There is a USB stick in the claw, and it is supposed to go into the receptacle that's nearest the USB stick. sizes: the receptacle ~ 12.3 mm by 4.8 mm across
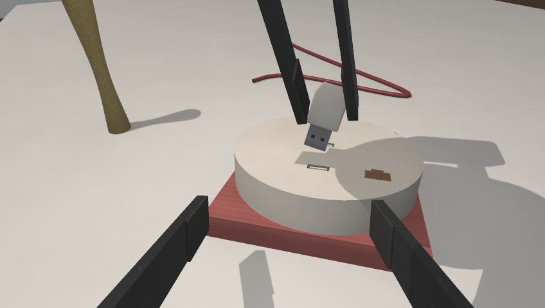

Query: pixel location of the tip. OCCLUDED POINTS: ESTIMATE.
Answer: (314, 147)
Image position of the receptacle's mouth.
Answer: (318, 167)
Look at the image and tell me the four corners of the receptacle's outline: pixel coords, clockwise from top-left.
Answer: (307, 164), (329, 167), (328, 171), (306, 168)
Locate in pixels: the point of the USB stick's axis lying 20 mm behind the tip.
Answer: (326, 112)
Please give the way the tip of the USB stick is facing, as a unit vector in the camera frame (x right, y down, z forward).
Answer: [-0.28, 0.93, 0.25]
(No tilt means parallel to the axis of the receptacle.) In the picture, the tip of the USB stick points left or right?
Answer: left
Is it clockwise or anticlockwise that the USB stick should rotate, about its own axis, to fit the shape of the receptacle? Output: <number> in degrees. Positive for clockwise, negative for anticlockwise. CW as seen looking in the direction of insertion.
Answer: 0
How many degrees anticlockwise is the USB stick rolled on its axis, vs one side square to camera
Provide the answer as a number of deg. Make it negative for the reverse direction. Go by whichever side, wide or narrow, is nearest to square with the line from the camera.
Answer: -1
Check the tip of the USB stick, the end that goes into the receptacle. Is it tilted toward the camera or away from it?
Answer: Toward the camera
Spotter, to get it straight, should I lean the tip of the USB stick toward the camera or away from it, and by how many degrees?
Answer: Away from the camera, 15°
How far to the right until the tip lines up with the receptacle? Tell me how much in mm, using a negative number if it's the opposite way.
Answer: 3
